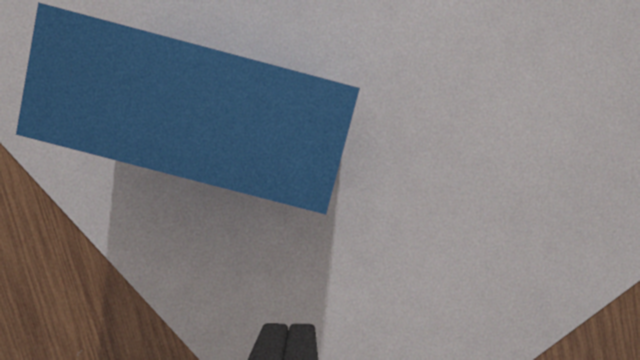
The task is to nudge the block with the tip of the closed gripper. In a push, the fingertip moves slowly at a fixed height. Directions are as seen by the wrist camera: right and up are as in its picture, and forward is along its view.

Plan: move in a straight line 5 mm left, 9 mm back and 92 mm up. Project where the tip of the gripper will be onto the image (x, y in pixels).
(269, 58)

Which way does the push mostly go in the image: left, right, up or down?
up

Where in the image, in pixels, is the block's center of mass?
(213, 118)

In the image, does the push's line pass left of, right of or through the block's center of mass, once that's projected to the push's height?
Right of it

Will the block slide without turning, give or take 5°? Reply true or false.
false
